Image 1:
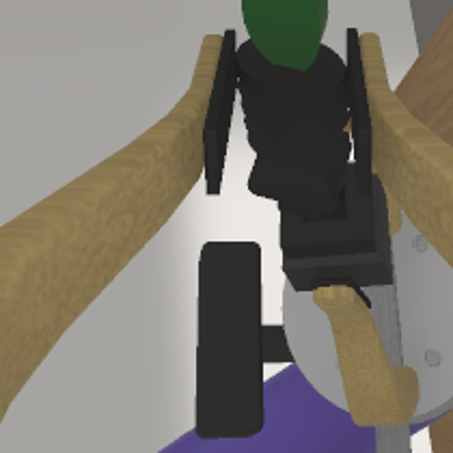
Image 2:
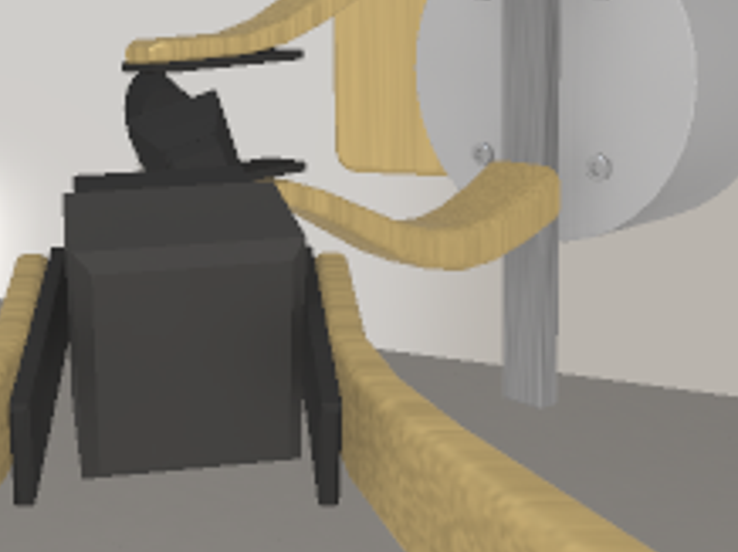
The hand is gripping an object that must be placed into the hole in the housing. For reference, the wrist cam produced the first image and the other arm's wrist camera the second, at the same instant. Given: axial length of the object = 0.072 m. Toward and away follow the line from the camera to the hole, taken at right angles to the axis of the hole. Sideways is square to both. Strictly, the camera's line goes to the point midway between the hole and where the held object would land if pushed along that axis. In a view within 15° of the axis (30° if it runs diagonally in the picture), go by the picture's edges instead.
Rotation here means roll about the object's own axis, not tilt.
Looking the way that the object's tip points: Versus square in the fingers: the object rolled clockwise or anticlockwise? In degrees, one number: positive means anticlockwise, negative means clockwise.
-16
